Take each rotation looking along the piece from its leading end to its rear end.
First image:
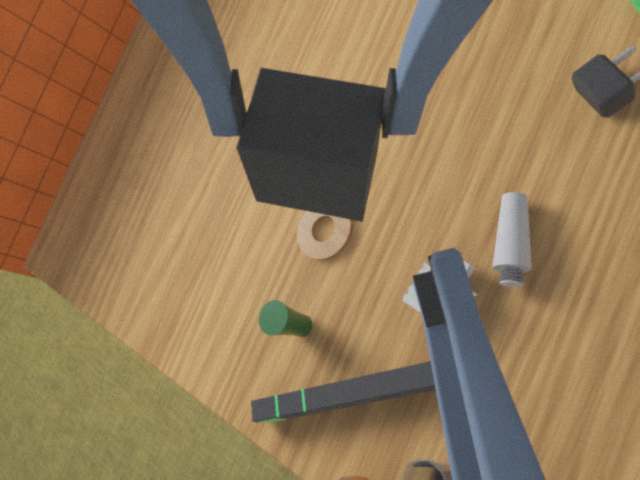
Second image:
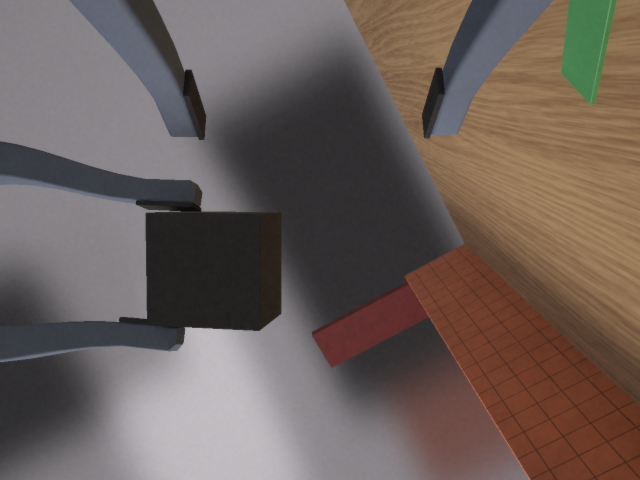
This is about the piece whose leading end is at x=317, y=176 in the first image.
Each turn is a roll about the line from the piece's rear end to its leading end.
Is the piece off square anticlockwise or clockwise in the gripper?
Anticlockwise
